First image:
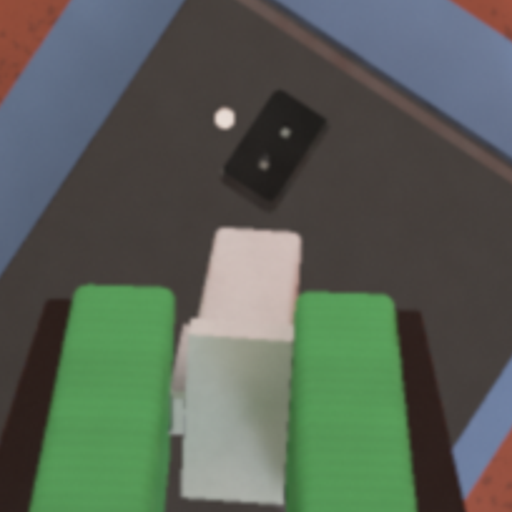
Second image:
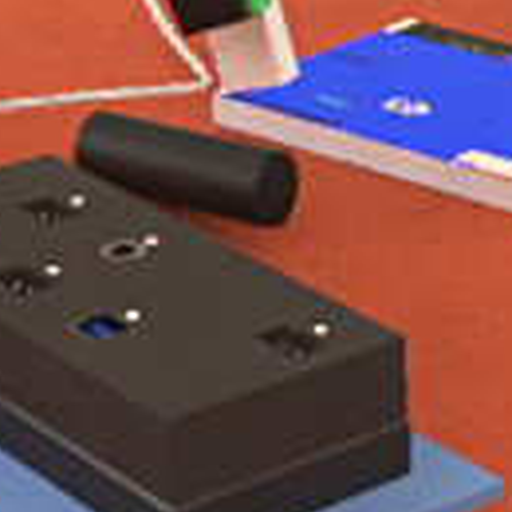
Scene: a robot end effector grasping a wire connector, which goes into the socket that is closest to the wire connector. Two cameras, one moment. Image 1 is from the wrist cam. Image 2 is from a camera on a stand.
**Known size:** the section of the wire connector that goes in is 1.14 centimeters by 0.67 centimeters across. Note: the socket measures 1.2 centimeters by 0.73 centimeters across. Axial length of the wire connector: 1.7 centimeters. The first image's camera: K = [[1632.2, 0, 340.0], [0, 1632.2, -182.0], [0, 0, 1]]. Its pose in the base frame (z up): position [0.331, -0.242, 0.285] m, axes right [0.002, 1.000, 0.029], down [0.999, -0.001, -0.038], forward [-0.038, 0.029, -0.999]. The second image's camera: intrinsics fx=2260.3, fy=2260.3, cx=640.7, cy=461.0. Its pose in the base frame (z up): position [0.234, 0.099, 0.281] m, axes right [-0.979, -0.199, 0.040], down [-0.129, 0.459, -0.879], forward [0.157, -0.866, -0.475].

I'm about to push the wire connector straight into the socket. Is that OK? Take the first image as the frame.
Not yet. Tilt the wire connector's tail end 3° right and 16° up in the image, pivoting on its leading end. Roll it 30° clockwise, as seen from its tail end. Shift the wire connector 1 mm right and 4 mm up in the image. Then push it straight in.
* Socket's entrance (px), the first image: [274, 151]
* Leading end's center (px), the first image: [255, 293]
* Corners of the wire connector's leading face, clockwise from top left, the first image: [216, 225], [301, 231], [293, 360], [210, 354]
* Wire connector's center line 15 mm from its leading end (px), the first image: [238, 404]
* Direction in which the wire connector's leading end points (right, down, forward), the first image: [0.03, -0.24, 0.97]
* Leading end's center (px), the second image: [262, 84]
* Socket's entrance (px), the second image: [290, 341]
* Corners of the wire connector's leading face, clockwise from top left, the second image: [223, 95], [240, 84], [300, 74], [284, 85]
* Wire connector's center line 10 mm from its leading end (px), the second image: [245, 26]
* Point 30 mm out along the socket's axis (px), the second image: [284, 182]
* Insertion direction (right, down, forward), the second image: [-0.04, 0.88, 0.48]
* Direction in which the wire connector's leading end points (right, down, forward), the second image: [0.22, 0.91, 0.36]
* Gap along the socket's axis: 47 mm
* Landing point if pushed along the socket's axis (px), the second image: [272, 336]
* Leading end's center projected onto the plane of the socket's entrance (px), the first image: [265, 185]

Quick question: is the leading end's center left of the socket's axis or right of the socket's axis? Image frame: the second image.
Left

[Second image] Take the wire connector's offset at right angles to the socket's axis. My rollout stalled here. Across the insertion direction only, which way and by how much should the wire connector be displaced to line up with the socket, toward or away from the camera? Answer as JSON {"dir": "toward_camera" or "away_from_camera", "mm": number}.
{"dir": "toward_camera", "mm": 2}
